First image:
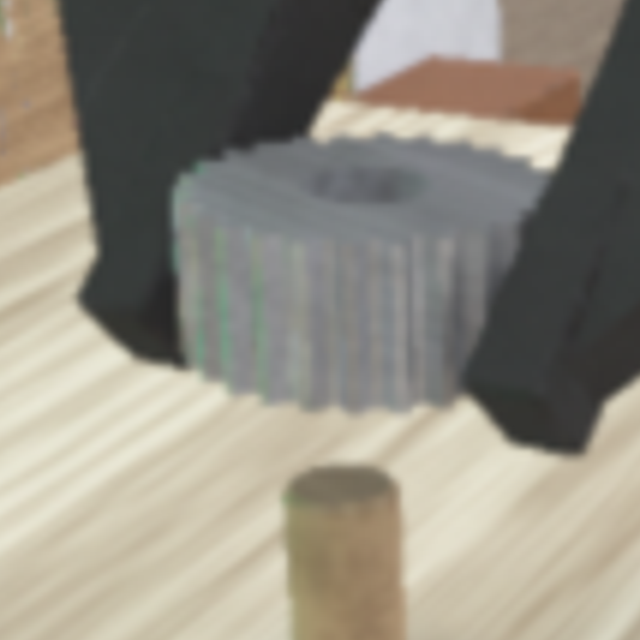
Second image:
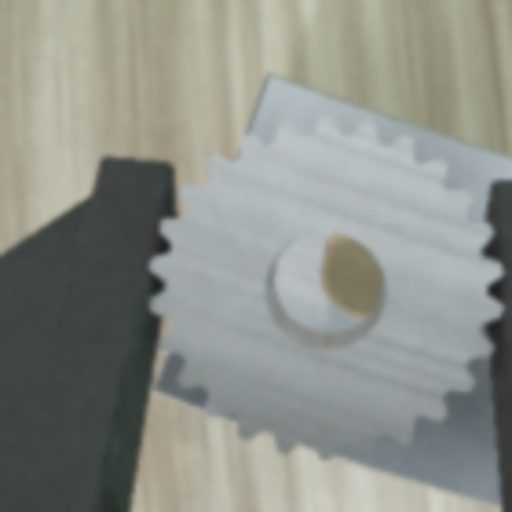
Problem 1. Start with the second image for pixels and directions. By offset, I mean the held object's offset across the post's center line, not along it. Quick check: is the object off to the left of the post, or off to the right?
It's off to the left.

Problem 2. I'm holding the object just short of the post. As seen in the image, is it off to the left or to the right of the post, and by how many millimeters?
To the left, 2.8 mm
